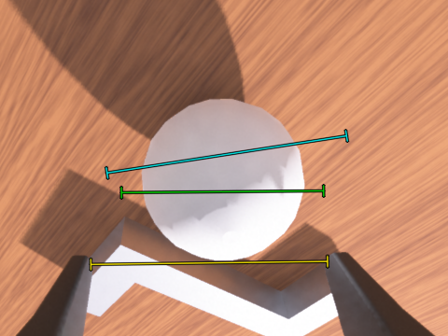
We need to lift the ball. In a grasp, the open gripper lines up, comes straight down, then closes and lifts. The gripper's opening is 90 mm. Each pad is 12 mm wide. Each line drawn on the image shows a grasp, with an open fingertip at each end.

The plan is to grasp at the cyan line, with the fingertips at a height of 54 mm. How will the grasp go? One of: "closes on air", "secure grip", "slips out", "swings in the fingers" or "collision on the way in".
slips out
